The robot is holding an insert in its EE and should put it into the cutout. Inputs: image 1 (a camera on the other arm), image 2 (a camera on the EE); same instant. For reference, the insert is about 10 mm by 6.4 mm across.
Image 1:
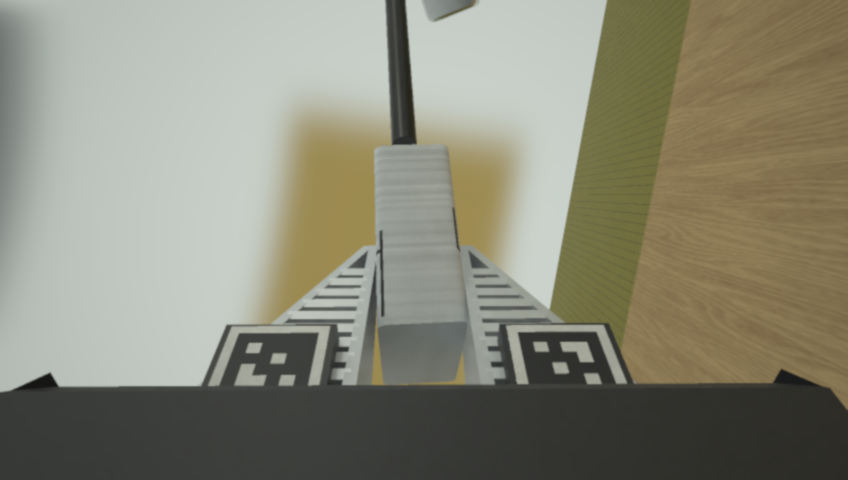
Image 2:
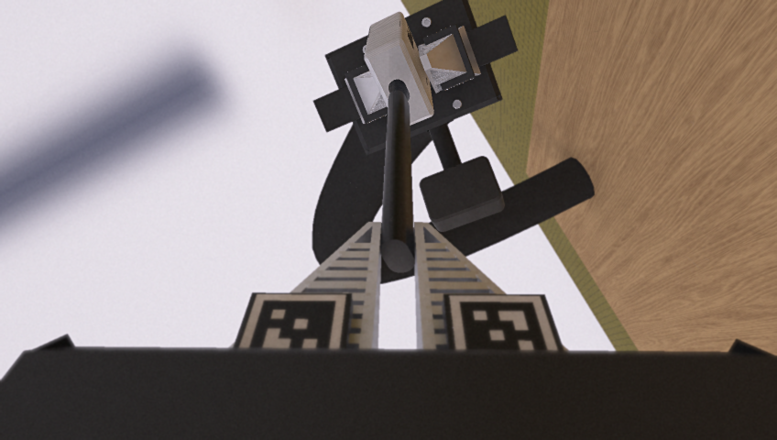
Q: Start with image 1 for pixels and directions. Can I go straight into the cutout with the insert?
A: Yes. It's lined up and straight, so slide it straight in.

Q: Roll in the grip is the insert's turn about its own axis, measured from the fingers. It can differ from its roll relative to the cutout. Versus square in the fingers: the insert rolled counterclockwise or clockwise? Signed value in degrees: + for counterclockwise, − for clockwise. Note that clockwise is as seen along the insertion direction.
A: 24.2

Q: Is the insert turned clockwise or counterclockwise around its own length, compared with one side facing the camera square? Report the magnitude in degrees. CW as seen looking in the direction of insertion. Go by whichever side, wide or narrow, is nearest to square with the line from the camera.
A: 2.3° counterclockwise

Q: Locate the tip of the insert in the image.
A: x=404, y=150

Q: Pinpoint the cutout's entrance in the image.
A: x=406, y=183

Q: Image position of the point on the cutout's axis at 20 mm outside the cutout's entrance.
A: x=403, y=124

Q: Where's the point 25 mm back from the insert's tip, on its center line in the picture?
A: x=400, y=83

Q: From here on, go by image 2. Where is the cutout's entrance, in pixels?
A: x=399, y=92

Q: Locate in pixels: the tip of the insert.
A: x=398, y=102

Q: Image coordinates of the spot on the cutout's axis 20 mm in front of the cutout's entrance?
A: x=399, y=113

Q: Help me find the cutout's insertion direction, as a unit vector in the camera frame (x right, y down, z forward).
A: [0.02, -0.59, 0.81]

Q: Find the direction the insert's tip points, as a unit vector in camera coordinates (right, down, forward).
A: [0.02, -0.59, 0.81]

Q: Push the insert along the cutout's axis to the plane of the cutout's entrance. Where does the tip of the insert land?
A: x=398, y=91

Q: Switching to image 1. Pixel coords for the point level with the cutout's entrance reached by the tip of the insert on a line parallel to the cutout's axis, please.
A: x=406, y=184
